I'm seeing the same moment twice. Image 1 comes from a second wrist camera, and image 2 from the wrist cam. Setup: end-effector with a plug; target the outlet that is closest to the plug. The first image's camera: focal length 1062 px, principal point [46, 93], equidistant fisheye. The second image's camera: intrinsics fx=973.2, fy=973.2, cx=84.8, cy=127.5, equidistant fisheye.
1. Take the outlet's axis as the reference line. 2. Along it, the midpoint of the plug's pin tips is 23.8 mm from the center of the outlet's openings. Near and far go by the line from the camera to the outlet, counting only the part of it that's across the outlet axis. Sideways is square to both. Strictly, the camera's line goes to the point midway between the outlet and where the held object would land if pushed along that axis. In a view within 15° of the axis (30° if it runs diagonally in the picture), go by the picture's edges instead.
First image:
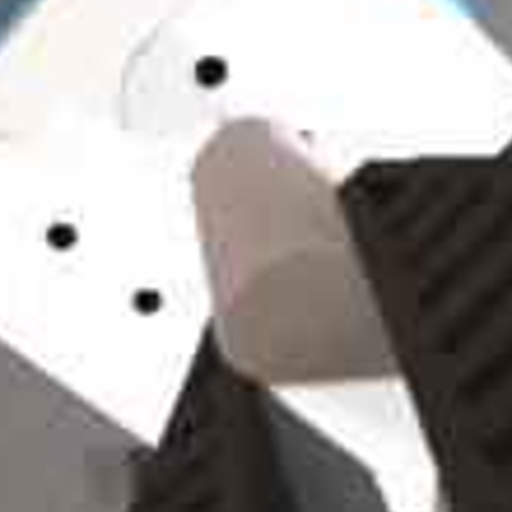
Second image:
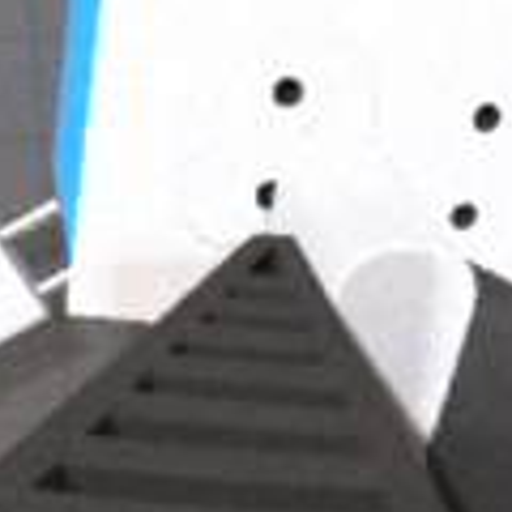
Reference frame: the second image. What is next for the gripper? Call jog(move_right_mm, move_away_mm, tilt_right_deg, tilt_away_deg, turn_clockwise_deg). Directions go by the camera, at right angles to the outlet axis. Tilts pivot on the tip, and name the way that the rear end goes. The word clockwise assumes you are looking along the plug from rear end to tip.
jog(0.1, 0.2, 0, 0, 0)
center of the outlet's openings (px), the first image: [255, 108]
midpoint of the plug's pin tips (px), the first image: [280, 162]
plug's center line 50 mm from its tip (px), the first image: [358, 351]
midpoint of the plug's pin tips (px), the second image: [299, 194]
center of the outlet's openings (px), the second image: [278, 145]
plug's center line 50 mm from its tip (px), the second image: [372, 368]
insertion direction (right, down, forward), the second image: [0.05, -0.30, 0.95]
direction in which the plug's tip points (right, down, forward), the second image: [0.05, -0.30, 0.95]
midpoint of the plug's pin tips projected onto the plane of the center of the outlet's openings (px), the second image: [278, 144]
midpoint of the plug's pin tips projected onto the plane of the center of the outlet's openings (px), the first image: [256, 108]
